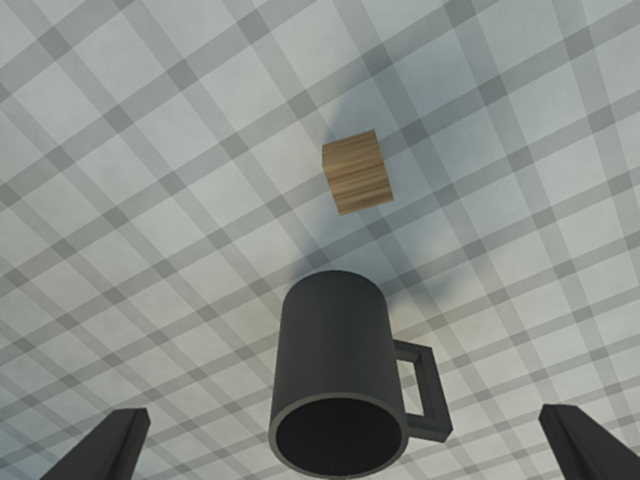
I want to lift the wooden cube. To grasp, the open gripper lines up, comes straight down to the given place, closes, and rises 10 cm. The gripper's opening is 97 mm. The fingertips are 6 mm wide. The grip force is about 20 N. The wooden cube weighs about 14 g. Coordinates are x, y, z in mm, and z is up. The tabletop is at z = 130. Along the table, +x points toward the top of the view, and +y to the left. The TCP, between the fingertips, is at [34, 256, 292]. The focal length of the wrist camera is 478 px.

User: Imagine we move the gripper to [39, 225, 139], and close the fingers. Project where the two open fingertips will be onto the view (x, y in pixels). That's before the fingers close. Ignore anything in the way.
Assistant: [297, 157] and [486, 154]

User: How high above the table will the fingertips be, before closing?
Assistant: 9 mm

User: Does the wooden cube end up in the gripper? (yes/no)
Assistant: yes
